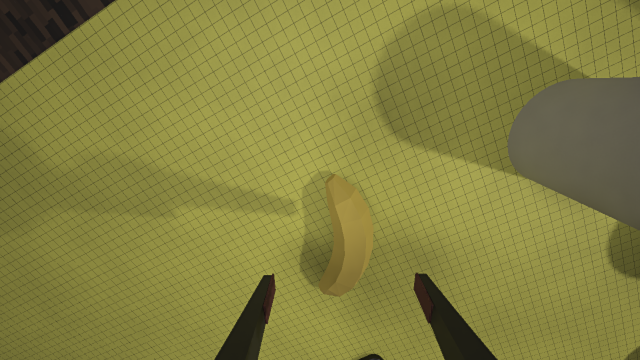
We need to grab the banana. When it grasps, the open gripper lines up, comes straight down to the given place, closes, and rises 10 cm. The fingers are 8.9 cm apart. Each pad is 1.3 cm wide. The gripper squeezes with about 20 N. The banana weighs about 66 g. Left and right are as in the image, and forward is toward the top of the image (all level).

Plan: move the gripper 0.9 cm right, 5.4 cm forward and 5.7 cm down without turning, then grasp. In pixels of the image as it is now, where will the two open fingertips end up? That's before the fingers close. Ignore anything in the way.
(295, 173) and (411, 171)

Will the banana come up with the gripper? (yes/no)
no
